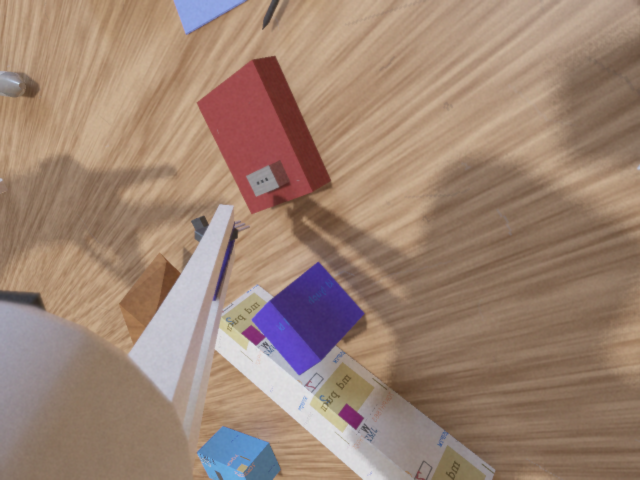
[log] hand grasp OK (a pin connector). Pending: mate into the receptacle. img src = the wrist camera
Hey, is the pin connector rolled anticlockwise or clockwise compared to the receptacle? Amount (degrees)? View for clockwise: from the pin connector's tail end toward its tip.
Clockwise, 35°
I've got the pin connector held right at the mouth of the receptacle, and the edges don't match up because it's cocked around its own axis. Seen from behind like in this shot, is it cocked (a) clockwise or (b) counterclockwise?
a
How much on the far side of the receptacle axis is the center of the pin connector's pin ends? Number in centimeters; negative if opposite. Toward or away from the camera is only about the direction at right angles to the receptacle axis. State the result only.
0.81
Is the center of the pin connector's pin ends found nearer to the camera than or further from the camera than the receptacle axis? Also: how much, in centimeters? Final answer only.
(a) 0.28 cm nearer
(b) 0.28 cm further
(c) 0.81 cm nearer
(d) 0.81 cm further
d
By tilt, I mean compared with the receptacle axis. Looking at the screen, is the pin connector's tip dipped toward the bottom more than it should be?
Yes
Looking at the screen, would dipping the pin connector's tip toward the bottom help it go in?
No
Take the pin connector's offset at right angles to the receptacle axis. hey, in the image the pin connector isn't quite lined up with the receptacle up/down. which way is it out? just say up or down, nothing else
down
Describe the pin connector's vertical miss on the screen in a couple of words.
Too far down
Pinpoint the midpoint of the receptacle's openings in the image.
x=262, y=181
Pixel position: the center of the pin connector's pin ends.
x=244, y=223
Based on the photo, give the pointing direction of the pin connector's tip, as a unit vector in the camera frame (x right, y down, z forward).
[0.63, -0.31, 0.72]
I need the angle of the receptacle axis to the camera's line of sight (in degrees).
48°
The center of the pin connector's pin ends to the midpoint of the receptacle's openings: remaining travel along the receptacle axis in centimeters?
1.06 cm
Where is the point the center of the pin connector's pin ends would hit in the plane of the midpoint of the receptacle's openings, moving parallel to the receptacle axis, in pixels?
x=263, y=213
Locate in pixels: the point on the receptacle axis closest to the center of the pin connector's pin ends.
x=242, y=190
